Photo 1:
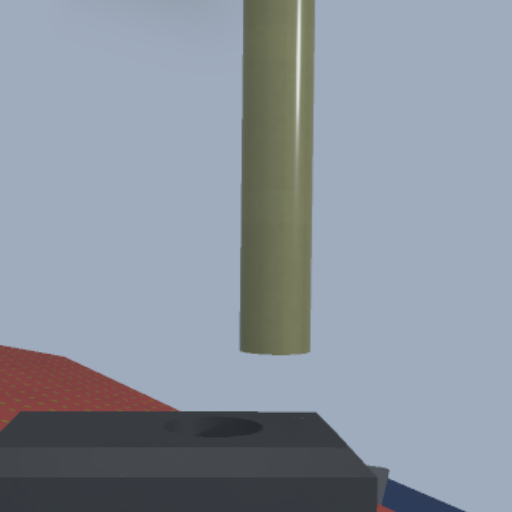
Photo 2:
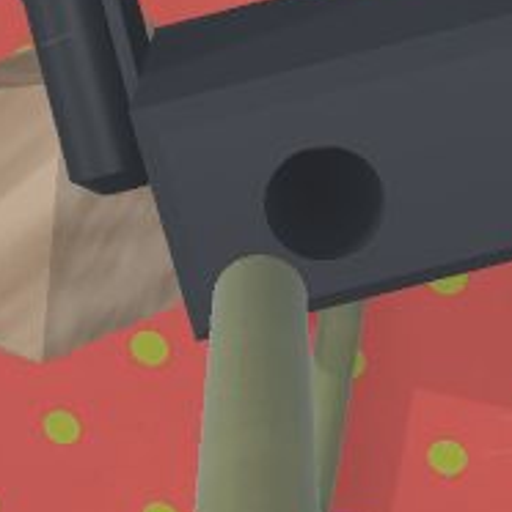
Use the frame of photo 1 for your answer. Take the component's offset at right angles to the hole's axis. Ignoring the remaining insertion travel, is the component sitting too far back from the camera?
Yes.

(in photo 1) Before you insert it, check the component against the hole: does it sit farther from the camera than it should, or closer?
Farther

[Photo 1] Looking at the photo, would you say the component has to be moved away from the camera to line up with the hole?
No

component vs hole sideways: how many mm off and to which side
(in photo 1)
5.9 mm, right
